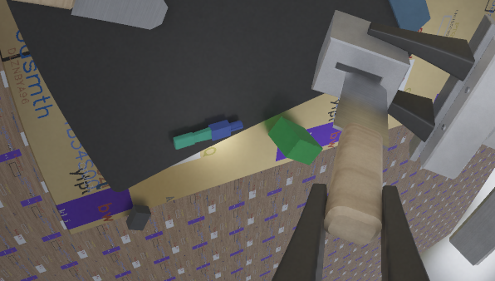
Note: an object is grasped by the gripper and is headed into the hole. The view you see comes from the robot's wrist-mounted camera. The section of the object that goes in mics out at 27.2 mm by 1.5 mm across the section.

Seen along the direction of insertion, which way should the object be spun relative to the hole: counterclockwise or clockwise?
It should be spun counterclockwise.
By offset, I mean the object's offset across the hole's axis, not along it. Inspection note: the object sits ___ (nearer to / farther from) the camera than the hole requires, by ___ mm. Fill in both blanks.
Farther from, 2.3 mm
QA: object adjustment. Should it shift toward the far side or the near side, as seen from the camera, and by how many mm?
Near side, 2.3 mm
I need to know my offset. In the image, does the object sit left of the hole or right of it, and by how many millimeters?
Right of it, 4.9 mm
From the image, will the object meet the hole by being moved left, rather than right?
Yes
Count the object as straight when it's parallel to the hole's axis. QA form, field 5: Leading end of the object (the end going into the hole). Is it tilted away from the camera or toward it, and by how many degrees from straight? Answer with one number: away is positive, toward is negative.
9°
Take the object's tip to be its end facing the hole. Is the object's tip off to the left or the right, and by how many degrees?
The right, 2°
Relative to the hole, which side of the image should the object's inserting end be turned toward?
Left
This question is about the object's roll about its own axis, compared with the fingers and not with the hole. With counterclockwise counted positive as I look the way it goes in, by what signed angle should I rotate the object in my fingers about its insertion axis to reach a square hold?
22°
